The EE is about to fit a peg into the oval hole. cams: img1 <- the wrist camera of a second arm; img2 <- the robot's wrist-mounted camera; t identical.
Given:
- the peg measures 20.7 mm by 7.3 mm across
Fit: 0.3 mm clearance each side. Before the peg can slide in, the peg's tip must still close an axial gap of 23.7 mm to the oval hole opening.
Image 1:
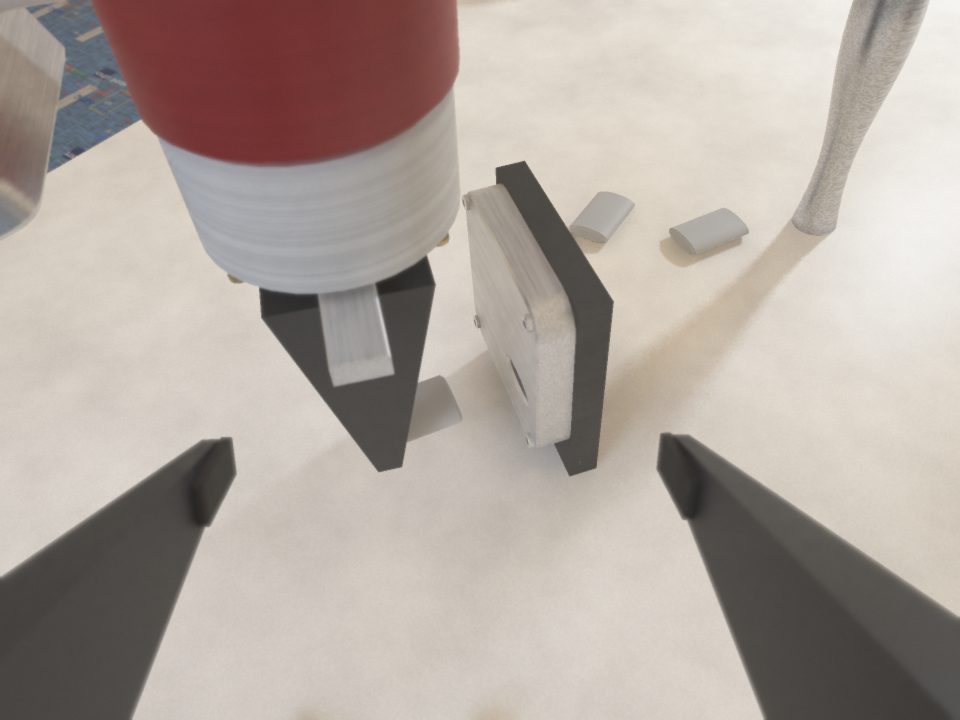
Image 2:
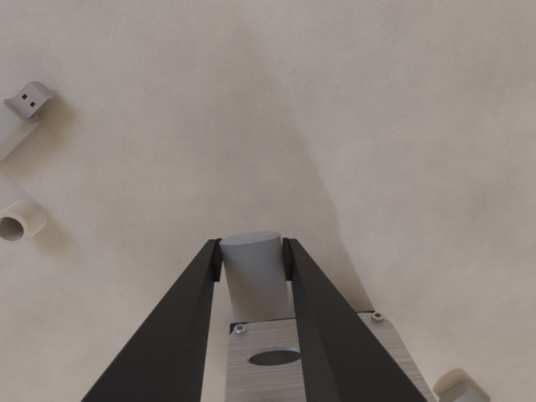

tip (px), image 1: [452, 397]
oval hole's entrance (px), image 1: [517, 380]
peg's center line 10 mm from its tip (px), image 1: [424, 407]
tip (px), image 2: [262, 316]
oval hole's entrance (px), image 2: [275, 355]
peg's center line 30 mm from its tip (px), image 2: [250, 242]
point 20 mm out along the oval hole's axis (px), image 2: [272, 314]
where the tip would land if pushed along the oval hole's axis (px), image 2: [266, 367]
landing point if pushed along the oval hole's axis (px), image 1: [520, 377]
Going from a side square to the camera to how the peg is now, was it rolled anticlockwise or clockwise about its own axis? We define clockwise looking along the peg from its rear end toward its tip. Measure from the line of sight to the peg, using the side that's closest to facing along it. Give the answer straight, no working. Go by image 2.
clockwise
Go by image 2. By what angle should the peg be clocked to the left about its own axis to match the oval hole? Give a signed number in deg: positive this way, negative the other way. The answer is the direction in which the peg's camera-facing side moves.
-1
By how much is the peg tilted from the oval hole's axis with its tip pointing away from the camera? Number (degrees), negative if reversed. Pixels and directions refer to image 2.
-1
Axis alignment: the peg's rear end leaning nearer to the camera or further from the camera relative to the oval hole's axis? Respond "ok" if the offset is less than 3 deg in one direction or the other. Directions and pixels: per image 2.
ok
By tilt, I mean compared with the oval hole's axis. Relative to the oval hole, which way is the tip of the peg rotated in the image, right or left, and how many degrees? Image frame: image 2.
Right, 4 degrees
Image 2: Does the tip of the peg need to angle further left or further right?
Further left
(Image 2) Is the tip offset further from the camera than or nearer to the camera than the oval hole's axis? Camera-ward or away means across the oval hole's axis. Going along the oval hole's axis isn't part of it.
nearer
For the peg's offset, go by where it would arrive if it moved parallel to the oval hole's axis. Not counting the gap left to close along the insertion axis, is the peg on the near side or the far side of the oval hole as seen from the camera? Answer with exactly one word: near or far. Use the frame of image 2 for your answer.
near
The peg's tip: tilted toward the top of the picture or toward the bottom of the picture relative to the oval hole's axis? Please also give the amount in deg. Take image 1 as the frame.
up, 4 deg
